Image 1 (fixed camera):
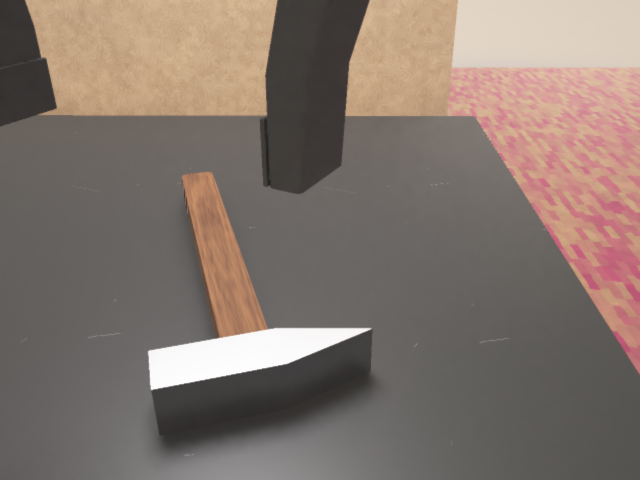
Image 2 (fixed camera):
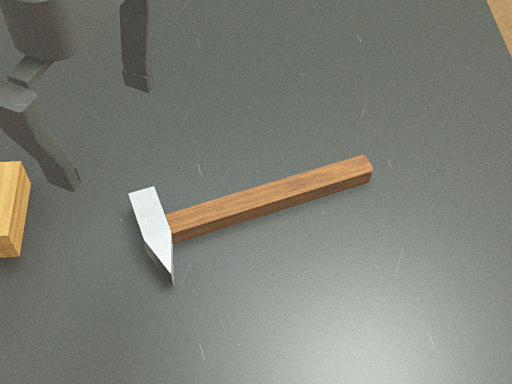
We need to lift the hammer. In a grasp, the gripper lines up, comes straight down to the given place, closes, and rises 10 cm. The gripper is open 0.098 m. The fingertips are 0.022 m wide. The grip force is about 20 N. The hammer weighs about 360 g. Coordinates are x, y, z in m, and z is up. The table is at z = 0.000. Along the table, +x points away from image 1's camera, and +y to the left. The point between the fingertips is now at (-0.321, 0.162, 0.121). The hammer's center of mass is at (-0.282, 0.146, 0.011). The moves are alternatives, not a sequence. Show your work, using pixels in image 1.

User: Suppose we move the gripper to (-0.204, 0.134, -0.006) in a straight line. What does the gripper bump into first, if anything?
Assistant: Path of the gripper's tip: (143, 141) to (280, 288)
Height above the table: 0.121 m to -0.006 m
After 0.144 m, a finger hits the hammer at (202, 242).
Answer: The hammer

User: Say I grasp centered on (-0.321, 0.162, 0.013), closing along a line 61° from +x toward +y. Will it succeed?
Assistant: Open fingertips: (91, 375) and (297, 467)
Their height above the table: 0.013 m
Way in: clear.
The fingers overlap it by 0.010 m from their tips.
They meet a corner or a slope.
That's too steep for friction to hold.
Answer: No

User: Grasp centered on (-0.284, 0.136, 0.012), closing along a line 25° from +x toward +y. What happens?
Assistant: Open fingertips: (227, 297) and (308, 432)
Their height above the table: 0.012 m
Way in: a finger hits the hammer at (248, 283).
Answer: A finger hits the hammer on the way in.

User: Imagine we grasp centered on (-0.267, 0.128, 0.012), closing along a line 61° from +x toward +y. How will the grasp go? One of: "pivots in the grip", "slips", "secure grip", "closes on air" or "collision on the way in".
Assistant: Open fingertips: (198, 302) and (383, 365)
Their height above the table: 0.012 m
Way in: a finger hits the hammer at (210, 283).
Answer: collision on the way in
